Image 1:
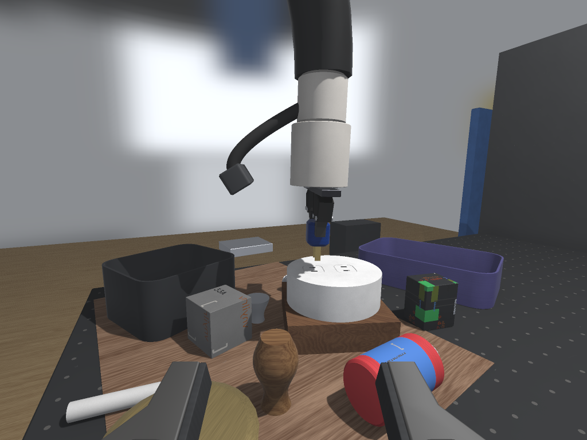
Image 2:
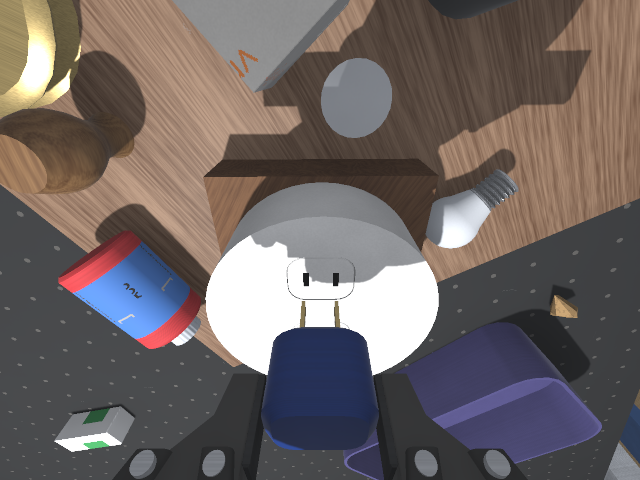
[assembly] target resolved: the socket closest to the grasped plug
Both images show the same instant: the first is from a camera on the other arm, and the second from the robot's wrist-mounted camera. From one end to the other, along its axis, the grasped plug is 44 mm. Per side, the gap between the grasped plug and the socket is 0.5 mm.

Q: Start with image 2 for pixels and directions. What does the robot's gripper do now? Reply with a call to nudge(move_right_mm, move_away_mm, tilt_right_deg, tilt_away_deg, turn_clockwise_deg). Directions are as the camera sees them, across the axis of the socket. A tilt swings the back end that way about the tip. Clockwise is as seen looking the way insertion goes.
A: nudge(0.6, -3.3, 1, -1, 0)
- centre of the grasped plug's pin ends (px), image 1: (316, 259)
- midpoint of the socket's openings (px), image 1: (313, 269)
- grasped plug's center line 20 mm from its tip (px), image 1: (317, 242)
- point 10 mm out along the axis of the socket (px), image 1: (313, 260)
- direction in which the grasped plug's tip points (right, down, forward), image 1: [-0.03, 0.98, 0.17]
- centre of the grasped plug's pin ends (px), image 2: (319, 306)
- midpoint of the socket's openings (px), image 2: (321, 279)
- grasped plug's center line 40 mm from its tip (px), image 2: (319, 416)
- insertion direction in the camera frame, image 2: [-0.01, -0.52, 0.85]
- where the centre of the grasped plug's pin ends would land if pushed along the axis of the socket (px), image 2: (319, 285)
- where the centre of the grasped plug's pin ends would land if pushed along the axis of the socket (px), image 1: (316, 269)
